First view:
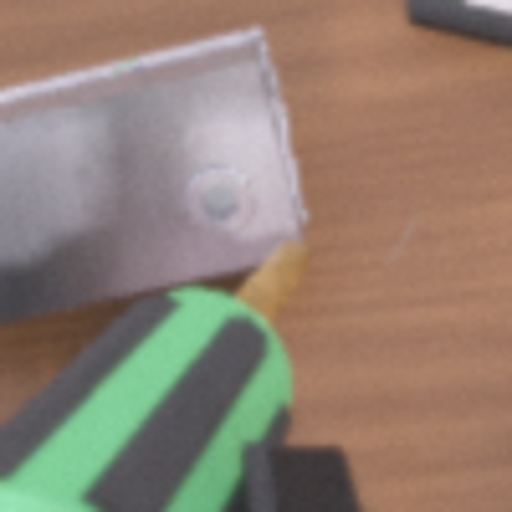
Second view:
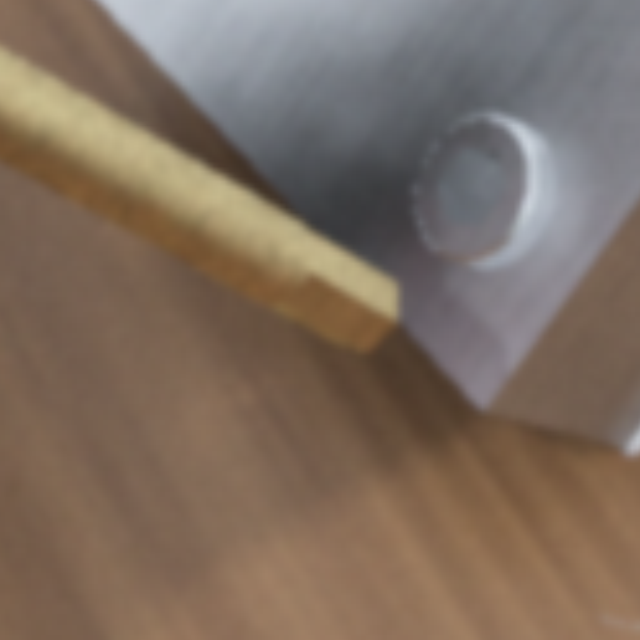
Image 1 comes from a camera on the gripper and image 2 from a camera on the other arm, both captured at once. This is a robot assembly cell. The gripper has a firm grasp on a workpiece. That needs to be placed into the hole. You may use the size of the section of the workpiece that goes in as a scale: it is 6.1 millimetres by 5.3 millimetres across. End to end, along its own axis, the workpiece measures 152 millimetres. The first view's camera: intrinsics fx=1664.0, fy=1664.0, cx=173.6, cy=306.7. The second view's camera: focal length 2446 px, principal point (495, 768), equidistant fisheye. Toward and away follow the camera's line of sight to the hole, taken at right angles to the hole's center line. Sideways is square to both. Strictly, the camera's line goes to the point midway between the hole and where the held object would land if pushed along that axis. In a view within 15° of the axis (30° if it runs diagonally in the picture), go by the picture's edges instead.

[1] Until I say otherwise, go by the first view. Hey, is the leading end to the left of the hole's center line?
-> no
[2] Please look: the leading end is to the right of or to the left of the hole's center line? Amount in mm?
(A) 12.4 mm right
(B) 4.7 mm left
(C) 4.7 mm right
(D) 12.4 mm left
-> A
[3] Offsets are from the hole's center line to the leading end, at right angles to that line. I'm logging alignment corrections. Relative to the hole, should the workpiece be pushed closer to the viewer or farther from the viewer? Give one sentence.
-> It should be pushed closer to the viewer.
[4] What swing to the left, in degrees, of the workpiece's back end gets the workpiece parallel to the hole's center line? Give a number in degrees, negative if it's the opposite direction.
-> -9
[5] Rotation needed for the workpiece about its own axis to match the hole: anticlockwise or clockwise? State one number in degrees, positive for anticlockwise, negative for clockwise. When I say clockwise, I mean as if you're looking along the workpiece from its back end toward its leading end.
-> 4
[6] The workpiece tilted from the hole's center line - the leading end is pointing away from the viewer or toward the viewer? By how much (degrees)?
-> away, 7 deg
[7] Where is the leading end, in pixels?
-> (293, 258)
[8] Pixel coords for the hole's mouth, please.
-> (219, 203)
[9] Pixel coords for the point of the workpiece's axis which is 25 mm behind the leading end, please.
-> (268, 289)
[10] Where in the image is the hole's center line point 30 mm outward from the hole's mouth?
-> (213, 258)
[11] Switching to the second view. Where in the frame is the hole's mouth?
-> (471, 187)
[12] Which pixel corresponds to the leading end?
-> (371, 316)
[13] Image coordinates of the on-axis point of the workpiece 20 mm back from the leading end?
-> (181, 207)
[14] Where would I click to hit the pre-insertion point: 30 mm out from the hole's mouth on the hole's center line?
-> (195, 94)
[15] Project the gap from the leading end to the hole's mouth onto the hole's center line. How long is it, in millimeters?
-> 13.9 mm
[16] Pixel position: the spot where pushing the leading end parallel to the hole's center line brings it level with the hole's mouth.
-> (491, 348)
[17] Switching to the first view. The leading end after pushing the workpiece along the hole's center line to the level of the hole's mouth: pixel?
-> (292, 232)
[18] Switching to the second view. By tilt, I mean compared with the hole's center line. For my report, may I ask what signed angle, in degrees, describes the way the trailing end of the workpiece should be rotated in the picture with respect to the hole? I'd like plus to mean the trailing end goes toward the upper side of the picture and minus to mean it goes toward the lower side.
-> -11°
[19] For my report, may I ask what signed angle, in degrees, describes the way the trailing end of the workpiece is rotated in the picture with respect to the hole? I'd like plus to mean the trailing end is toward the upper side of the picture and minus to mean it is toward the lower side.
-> +11°
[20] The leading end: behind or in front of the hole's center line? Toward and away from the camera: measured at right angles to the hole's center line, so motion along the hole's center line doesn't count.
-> in front
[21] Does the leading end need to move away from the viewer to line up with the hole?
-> yes
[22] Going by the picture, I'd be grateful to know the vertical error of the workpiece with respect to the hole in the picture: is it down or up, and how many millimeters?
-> Down, 11.4 mm
